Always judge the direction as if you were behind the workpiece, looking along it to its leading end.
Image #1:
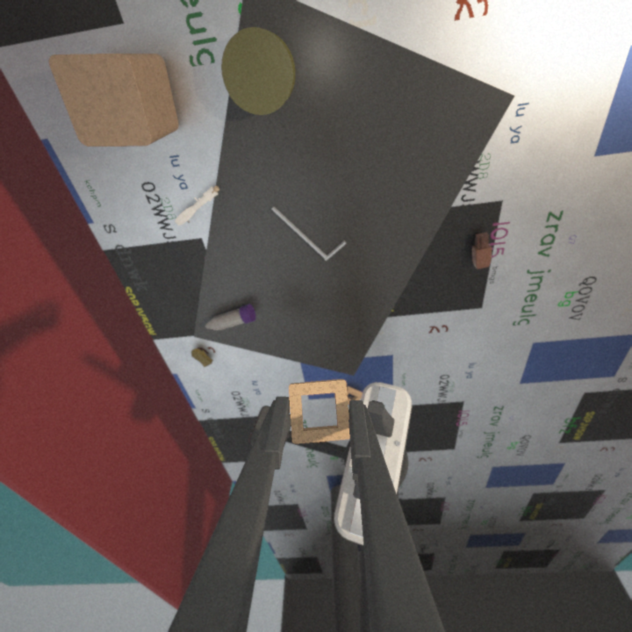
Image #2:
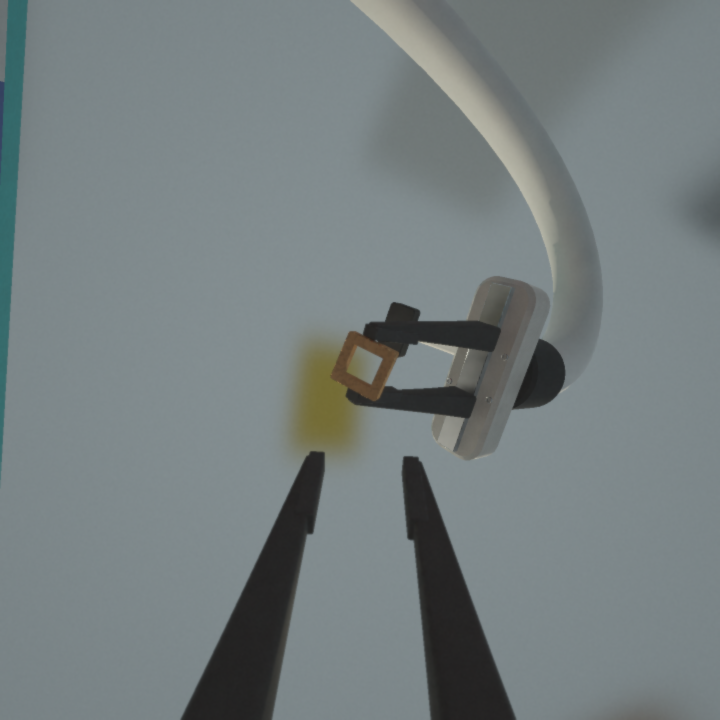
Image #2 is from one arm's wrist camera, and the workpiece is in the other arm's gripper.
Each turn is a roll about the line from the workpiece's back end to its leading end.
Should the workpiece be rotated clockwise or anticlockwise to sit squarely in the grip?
clockwise
